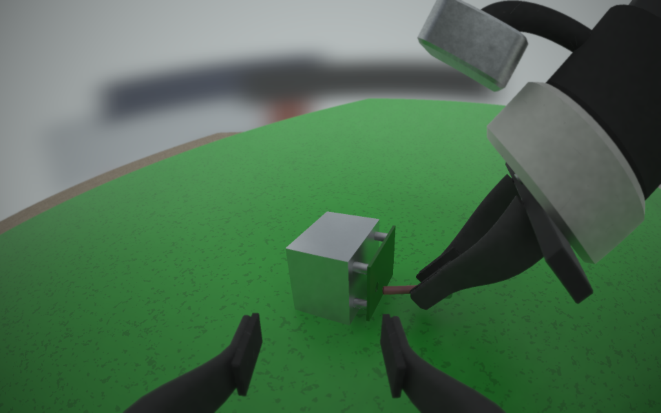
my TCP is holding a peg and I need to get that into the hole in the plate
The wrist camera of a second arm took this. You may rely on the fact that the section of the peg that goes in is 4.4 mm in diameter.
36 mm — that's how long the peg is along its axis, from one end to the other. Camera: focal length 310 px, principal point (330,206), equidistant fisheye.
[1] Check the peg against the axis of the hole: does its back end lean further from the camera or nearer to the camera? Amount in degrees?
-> Hard to tell from this view: somewhere between 9 deg further and 37 deg further. I'd look again from closer, or from another side.

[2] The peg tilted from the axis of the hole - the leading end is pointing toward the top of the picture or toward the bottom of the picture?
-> Down

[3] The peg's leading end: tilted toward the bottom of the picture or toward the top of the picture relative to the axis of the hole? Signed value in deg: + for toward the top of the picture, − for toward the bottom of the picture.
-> -14
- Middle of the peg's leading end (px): (382,290)
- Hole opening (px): (376,287)
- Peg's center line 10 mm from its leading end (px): (402,289)
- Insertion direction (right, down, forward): [-0.90, -0.13, 0.42]
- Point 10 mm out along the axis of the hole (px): (395,291)
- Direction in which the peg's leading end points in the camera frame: [-0.99, 0.03, 0.10]
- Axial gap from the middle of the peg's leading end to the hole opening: 2.8 mm
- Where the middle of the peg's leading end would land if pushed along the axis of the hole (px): (377,289)
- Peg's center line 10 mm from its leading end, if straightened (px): (401,294)
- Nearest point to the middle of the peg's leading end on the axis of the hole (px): (382,288)
